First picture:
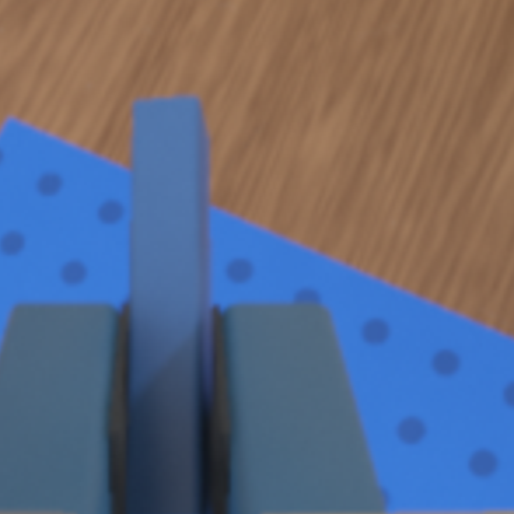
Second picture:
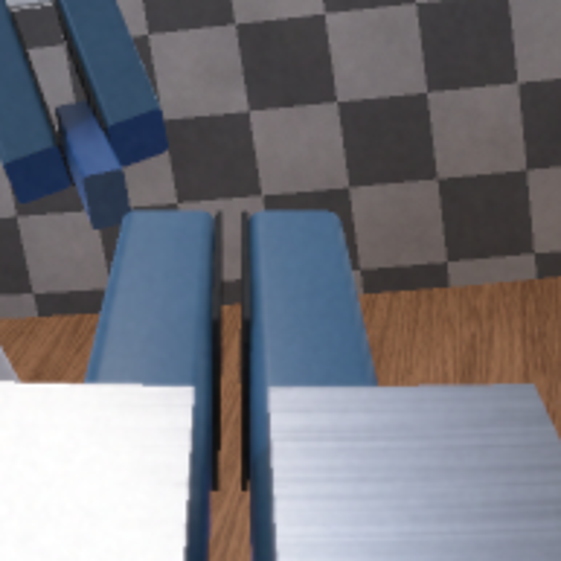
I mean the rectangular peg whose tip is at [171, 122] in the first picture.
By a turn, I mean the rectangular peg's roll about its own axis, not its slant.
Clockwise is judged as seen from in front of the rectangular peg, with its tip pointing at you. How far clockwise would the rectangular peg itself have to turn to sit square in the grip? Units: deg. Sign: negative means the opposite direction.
-9
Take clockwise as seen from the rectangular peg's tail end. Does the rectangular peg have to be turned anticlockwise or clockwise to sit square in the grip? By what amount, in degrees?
9° clockwise
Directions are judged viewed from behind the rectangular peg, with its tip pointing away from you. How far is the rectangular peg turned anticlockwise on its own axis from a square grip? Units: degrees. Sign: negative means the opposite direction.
+9
